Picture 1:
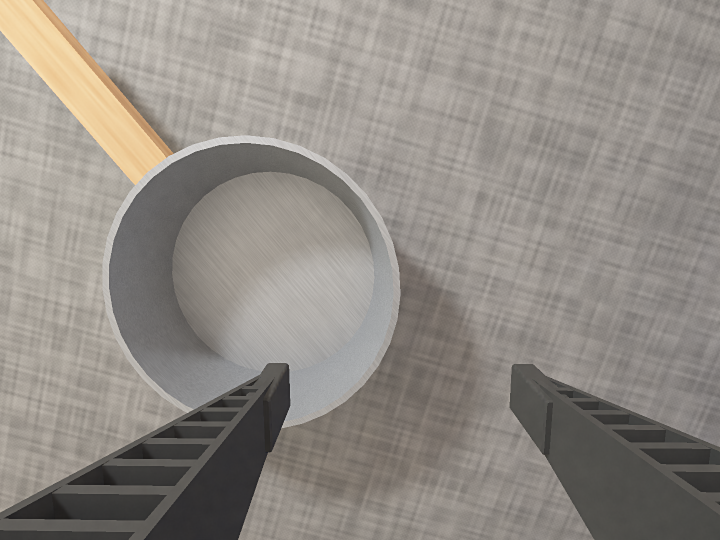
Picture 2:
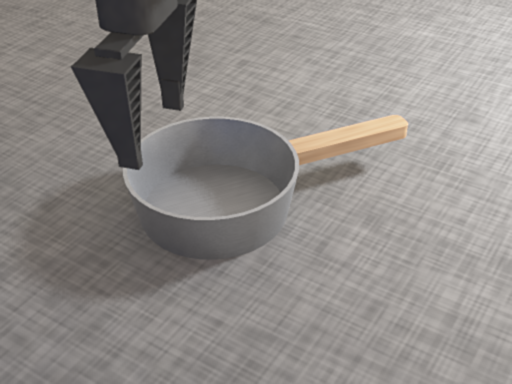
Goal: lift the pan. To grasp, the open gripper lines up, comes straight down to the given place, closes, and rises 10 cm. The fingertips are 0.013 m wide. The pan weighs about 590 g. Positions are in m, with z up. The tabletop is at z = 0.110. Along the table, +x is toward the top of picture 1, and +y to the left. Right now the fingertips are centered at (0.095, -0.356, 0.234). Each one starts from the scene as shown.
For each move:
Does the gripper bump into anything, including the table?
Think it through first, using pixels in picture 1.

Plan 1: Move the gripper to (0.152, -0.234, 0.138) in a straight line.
Path of the gripper's tip: (399, 385) to (170, 211)
Height above the table: 0.124 m to 0.028 m
After 0.125 m, a finger hits the pan at (119, 226).
Answer: Yes.

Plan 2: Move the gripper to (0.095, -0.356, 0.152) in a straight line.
Path of the gripper's tip: (399, 385) to (388, 319)
Height above the table: 0.124 m to 0.042 m
Nothing is in the way.
Answer: No.

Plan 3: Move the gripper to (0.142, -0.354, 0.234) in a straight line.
Path of the gripper's tip: (399, 385) to (394, 246)
Height above the table: 0.124 m to 0.124 m
Nothing is in the way.
Answer: No.
